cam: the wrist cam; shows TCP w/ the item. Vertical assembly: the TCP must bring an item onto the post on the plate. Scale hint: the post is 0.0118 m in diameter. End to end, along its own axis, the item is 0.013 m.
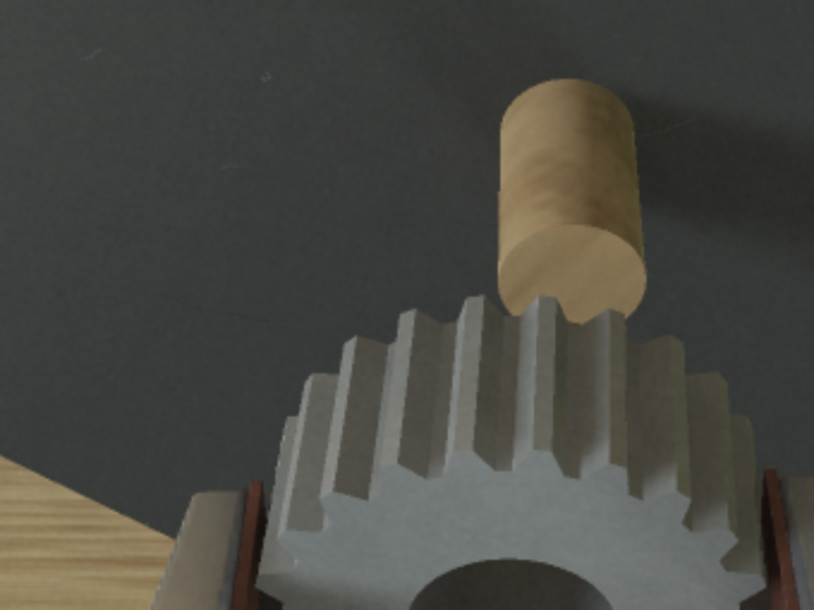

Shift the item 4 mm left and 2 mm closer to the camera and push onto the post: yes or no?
No. That move goes the wrong way. Tilt the item's back end 2 degrees right, pivoting on its leading end. Shift the item 4 mm right and 2 mm closer to the camera. Then push it straight on.

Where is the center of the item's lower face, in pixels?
(519, 469)

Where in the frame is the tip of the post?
(572, 282)

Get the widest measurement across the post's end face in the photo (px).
148

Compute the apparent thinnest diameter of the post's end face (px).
112

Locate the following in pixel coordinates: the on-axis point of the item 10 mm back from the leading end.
(513, 590)

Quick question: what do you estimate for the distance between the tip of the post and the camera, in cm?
15.4 cm

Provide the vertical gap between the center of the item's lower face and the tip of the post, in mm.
17

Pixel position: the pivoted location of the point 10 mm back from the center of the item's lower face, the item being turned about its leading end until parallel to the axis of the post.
(519, 587)

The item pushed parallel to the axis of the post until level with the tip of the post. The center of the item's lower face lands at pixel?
(519, 304)

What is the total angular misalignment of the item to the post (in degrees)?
3
